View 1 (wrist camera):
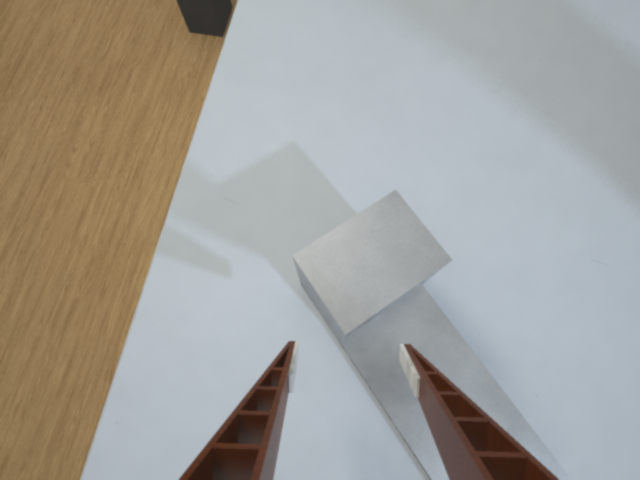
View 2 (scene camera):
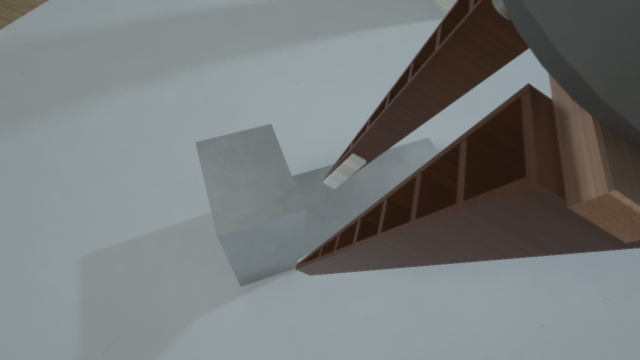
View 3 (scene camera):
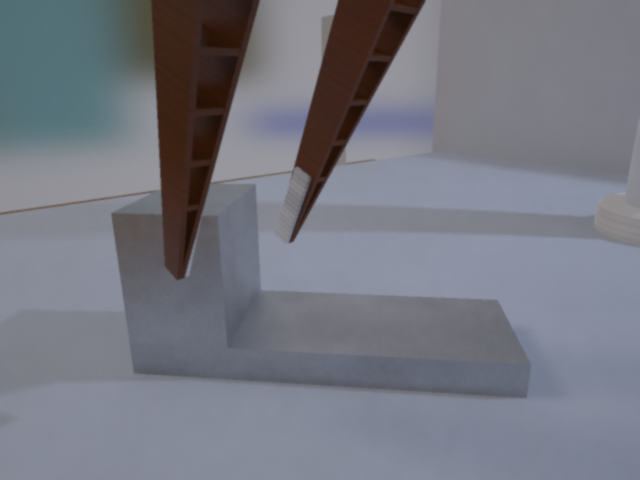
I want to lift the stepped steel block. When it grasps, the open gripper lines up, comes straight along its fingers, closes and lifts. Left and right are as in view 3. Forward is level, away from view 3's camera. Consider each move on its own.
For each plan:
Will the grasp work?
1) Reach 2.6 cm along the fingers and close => No.
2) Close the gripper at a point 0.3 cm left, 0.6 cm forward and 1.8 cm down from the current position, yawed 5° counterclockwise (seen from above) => No.
